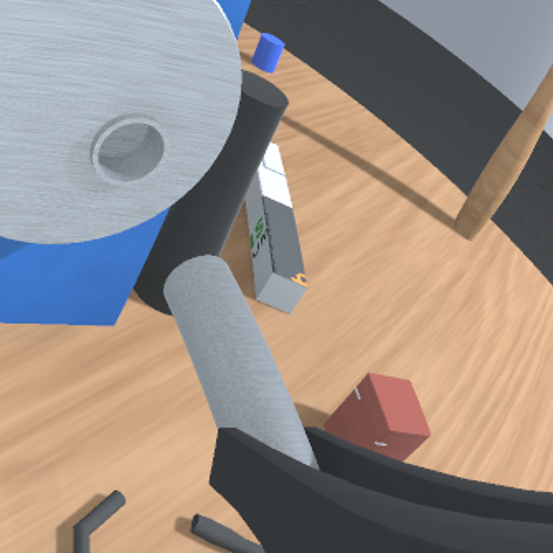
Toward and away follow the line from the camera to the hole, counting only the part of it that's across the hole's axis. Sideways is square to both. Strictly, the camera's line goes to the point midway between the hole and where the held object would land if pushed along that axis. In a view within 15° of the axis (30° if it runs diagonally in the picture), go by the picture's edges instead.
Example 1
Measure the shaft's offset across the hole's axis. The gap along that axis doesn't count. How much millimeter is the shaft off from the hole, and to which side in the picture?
1 mm to the left
